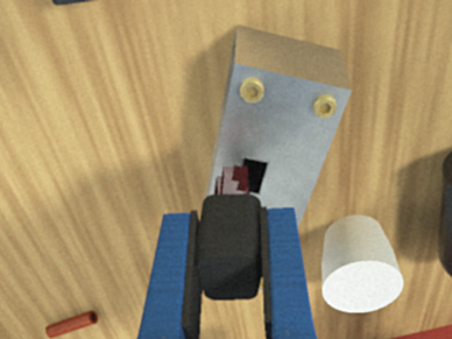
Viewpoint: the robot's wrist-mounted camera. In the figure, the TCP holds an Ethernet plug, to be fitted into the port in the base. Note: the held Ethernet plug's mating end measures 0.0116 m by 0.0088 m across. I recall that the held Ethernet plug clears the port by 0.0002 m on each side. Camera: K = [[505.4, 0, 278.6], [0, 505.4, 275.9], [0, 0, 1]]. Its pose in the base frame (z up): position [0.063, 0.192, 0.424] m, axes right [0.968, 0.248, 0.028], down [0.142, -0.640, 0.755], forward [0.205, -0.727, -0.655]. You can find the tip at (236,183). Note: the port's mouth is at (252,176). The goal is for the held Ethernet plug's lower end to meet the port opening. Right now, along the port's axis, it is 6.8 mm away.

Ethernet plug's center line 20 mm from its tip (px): (232,231)
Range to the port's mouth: 15.2 cm
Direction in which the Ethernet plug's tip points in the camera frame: [0.00, -0.74, 0.67]
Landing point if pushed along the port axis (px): (237,168)
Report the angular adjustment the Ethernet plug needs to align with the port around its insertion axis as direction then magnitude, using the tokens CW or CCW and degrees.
CW 16.0
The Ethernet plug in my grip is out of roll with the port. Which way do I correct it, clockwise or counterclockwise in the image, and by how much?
Clockwise, by 16.0°.
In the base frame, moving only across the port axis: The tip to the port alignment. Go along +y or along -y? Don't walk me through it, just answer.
-y
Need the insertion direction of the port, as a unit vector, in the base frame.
[0.00, 0.00, -1.00]
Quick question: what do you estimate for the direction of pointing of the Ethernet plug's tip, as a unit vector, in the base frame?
[0.03, -0.02, -1.00]
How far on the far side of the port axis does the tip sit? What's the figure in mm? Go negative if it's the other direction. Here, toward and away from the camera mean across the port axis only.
-2.9
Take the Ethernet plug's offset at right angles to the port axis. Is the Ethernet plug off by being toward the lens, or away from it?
Toward the lens, 2.9 mm.
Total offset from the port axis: 5.1 mm
